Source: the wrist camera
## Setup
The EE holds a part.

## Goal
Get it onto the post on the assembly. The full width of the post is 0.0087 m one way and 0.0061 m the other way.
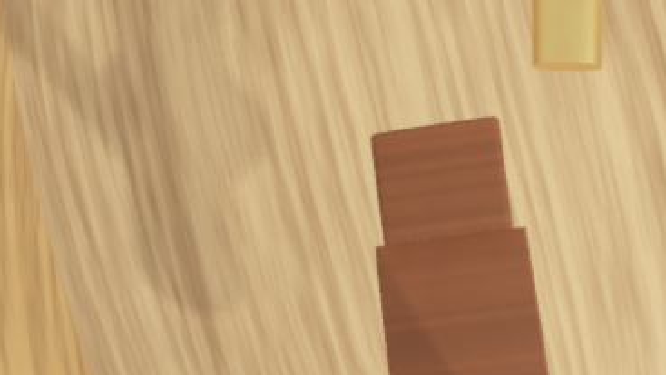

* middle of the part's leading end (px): (438, 132)
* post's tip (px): (567, 66)
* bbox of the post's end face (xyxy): [532, 62, 602, 71]
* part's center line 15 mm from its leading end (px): (456, 270)
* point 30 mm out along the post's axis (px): (565, 302)
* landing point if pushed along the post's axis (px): (438, 47)
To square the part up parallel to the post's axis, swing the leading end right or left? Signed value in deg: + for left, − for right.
-7
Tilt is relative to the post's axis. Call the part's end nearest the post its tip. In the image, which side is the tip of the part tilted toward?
Left
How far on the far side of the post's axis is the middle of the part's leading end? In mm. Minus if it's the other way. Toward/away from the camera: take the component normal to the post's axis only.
-12.2
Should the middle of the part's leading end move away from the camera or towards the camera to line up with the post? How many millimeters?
12.2 mm away
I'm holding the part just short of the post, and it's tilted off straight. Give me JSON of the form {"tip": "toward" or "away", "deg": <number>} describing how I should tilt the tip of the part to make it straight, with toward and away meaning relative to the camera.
{"tip": "toward", "deg": 5}
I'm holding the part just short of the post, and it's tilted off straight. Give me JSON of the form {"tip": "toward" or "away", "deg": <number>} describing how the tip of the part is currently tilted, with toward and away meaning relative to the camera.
{"tip": "away", "deg": 5}
